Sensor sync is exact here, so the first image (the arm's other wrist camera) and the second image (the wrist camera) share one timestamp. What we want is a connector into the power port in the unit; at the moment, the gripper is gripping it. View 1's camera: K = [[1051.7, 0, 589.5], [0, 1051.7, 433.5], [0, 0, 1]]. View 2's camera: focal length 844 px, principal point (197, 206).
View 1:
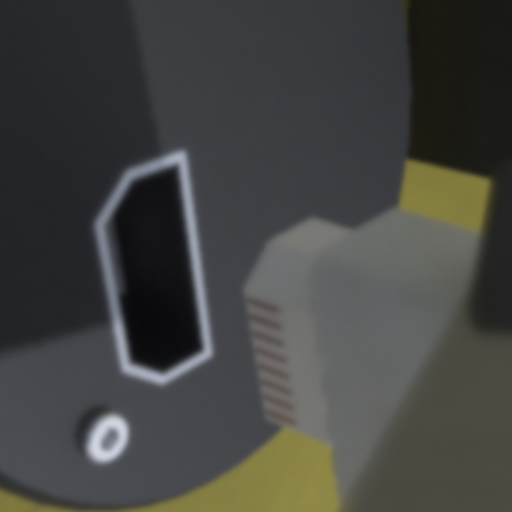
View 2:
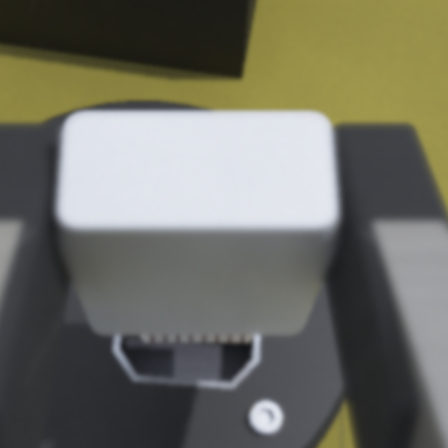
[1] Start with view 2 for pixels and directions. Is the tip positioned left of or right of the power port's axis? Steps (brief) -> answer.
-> Tip at (197, 309), power port at (186, 347)
Gap along the axis ≈ 15.1 mm
Pushed straight in, it lands at (197, 345)
Its miss has a component of 10.7 px right
Scale that way ≈ 6.67 px/mm
Offset = 10.7 / 6.67 = 1.6 mm
Final answer: right

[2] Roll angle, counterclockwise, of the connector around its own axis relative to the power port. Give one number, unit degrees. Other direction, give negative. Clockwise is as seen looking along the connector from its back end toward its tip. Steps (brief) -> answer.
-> Across its tip, its midline runs from (125, 309) to (270, 309)
Matched to the power port, that would run from (125, 304) to (270, 314)
So it's rolled about 4° counterclockwise
Final answer: 4

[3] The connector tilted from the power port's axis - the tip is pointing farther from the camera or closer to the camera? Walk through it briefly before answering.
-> Tip at (197, 309)
30 mm back along its center line: (197, 222)
If it were straight, that would be at (198, 203)
The difference has a component of 18.2 px closer to the camera
At about 8.7 px/mm, that's 18.2 / 8.7 = 2.1 mm
Its back end leans asin(2.1 / 30) = 4° that way, so its tip points farther from the camera
Final answer: farther

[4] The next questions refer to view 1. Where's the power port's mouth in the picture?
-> (156, 278)

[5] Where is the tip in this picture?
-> (288, 333)

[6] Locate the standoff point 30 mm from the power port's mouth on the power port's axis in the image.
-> (426, 363)

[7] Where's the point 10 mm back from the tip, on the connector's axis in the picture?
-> (376, 365)

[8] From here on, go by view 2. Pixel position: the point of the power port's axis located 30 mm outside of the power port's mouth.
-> (184, 265)

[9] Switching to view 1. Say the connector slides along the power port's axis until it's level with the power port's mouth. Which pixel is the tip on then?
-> (161, 292)

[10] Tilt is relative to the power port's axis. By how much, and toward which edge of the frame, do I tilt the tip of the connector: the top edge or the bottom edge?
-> 2° toward the bottom edge

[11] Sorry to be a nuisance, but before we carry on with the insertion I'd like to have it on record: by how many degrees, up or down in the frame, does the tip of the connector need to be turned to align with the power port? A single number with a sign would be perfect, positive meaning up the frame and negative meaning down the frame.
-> -2°
